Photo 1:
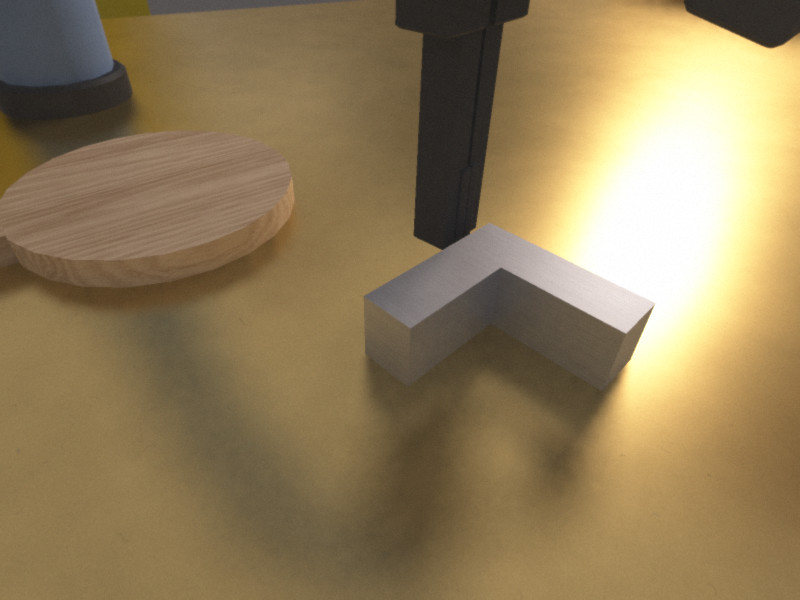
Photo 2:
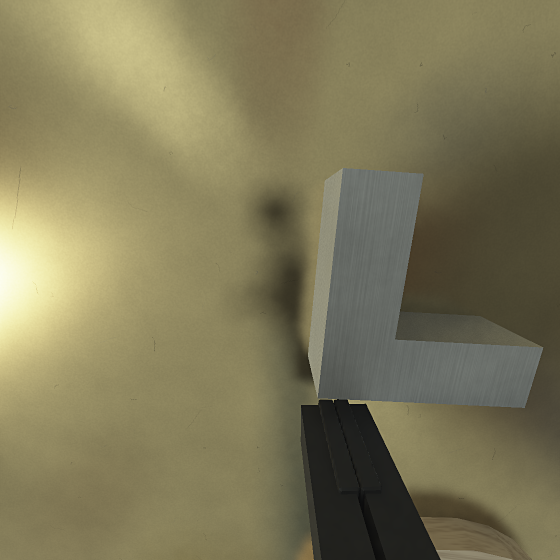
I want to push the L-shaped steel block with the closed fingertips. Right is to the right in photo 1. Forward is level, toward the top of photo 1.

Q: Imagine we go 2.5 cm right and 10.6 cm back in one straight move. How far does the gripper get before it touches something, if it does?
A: About 0.7 cm
